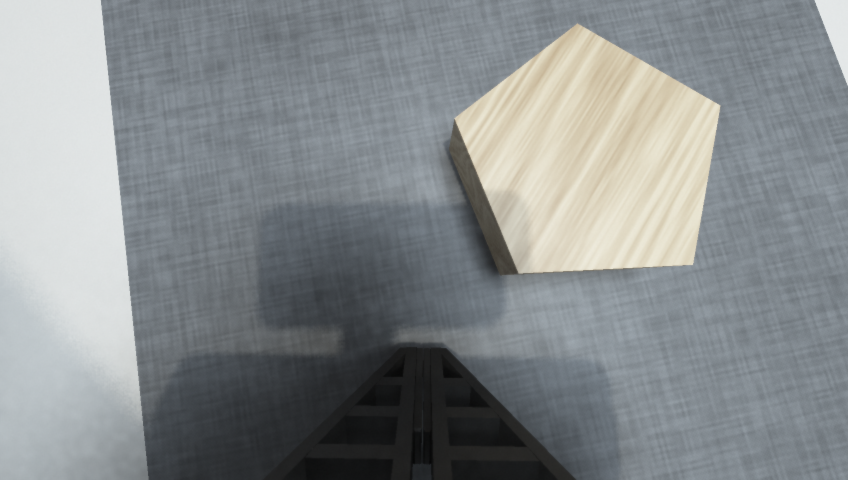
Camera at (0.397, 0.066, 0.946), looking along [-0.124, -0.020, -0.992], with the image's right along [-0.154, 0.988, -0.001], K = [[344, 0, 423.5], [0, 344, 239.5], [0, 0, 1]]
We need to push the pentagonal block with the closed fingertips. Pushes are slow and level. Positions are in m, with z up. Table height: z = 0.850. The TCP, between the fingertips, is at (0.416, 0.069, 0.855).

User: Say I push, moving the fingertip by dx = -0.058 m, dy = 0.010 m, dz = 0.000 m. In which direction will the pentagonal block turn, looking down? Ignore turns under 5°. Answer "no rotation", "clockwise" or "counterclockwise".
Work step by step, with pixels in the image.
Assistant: The push goes from (423, 361) to (491, 151).
In the image, it goes mostly up.
The center of mass is at (574, 167). Projected to the push's height, it's at (567, 173).
The push's line passes left of the center of mass.
Pushing up, left of the center of mass, turns it clockwise.
Answer: clockwise
